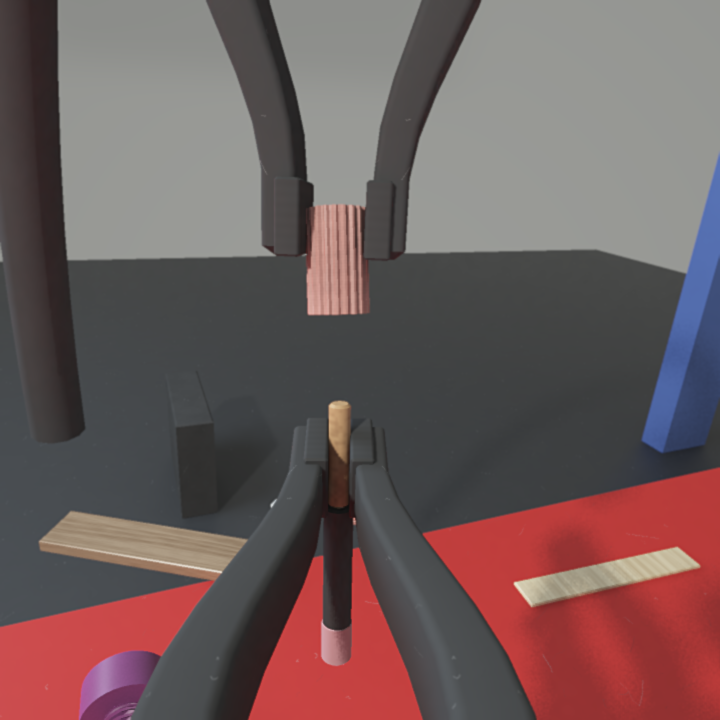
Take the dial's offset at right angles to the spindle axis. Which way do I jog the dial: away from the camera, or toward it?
away
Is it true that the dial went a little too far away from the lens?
No
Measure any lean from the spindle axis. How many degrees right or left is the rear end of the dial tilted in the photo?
2.3° left.
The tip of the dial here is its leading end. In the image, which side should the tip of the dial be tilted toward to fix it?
Left
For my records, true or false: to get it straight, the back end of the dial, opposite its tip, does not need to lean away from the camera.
True
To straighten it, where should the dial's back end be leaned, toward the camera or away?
It should be leaned toward the camera.
